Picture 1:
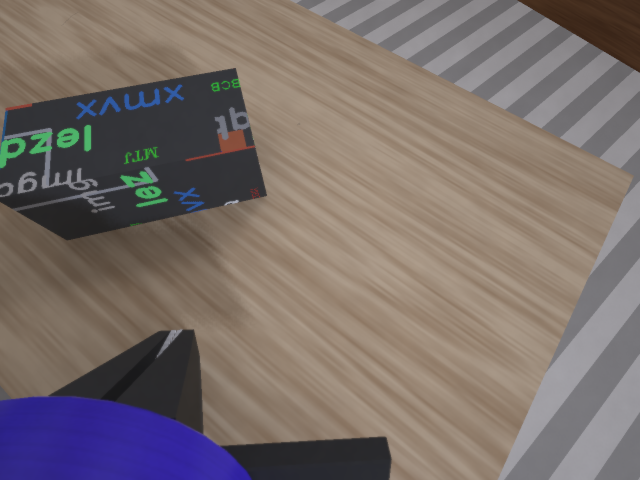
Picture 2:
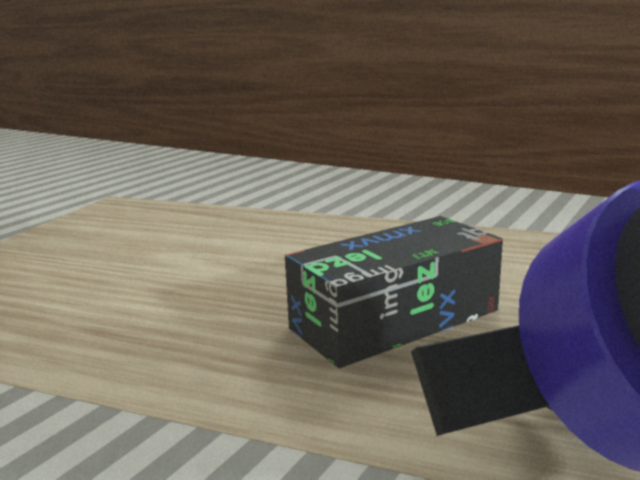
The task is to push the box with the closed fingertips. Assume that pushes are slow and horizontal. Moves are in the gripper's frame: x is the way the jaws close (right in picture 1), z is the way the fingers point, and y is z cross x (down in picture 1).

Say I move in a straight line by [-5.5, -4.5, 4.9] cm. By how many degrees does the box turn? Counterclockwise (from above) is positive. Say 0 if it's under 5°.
-23

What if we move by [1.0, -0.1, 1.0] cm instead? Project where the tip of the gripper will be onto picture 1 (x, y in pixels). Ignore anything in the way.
[215, 321]
